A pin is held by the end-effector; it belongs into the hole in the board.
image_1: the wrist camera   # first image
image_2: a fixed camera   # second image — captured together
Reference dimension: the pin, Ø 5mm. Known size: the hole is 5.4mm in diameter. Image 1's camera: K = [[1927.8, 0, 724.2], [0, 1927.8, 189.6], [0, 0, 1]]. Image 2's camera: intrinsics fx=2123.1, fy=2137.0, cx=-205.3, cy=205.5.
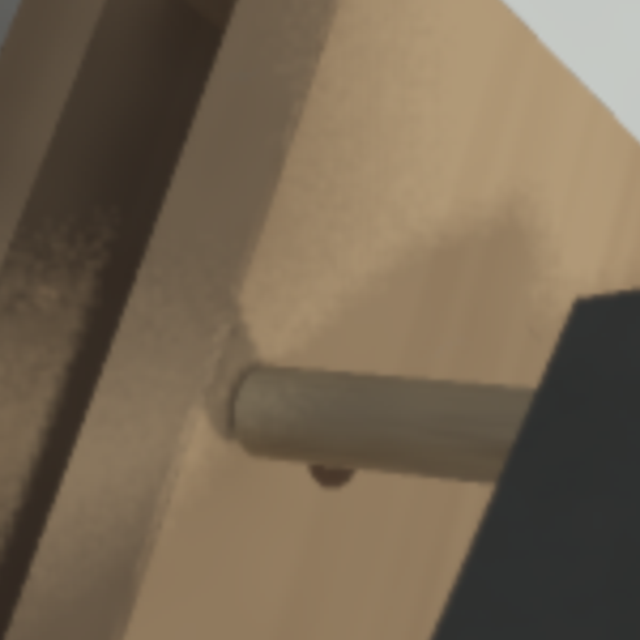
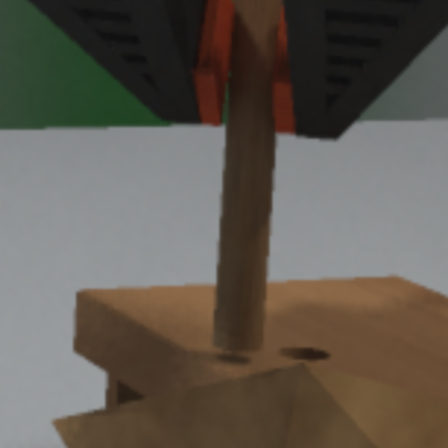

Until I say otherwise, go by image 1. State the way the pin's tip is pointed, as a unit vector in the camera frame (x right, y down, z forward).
[-0.89, -0.02, 0.46]
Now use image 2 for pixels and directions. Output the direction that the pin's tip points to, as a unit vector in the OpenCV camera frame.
[-0.02, 0.98, 0.19]
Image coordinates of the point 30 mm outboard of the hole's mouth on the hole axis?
(324, 63)
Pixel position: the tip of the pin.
(237, 346)
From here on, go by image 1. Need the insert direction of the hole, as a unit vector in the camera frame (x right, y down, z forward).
[-0.89, -0.02, 0.46]
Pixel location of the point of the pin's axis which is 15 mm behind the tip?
(497, 434)
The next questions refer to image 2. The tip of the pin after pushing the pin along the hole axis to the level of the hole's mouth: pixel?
(236, 360)
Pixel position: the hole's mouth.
(303, 353)
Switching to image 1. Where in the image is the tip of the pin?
(265, 412)
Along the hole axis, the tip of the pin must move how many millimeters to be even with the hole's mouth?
1.5 mm
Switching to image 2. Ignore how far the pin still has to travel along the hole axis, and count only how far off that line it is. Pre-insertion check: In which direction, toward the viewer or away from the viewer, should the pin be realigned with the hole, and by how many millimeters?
Away from the viewer, 4.9 mm
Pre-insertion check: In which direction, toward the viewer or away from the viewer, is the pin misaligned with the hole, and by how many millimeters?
Toward the viewer, 4.9 mm
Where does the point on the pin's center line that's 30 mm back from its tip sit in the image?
(256, 50)
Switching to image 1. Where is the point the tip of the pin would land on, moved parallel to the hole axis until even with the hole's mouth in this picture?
(244, 410)
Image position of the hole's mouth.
(336, 442)
